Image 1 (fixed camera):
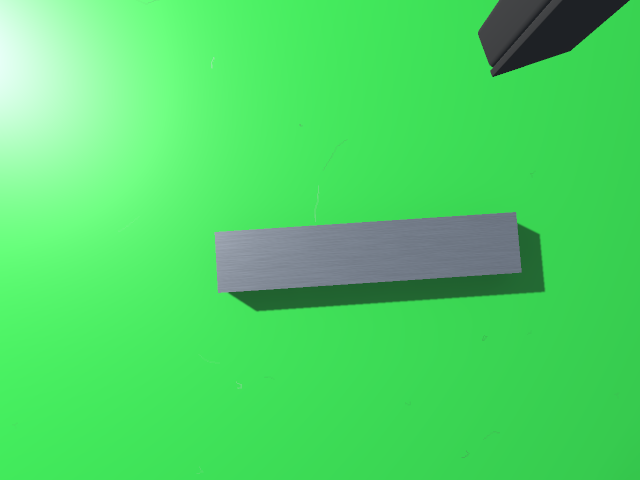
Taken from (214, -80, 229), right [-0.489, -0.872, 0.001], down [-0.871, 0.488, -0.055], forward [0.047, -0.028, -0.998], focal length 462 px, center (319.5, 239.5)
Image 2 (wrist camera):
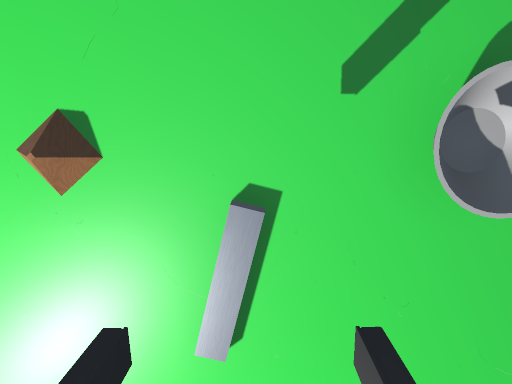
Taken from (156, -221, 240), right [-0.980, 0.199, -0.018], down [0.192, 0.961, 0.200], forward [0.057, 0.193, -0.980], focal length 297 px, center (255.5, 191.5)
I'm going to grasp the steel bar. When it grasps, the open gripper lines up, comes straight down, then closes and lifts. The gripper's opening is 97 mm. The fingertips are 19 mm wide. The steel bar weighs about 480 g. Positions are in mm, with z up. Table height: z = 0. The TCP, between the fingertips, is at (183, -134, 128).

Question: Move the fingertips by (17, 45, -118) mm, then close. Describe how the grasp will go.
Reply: It's held firmly, and lifts cleanly.
